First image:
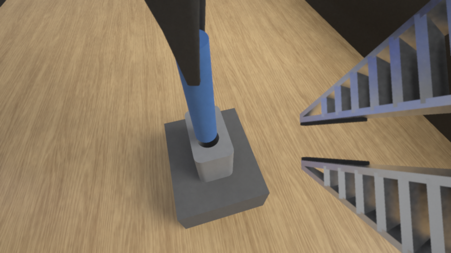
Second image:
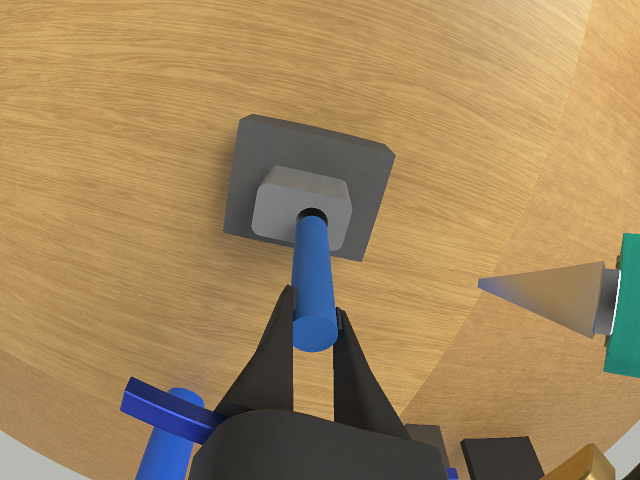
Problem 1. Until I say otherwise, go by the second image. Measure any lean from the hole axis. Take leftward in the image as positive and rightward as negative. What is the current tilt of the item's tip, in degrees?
2.0°

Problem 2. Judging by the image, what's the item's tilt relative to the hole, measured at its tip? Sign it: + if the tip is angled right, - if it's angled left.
-2.0°
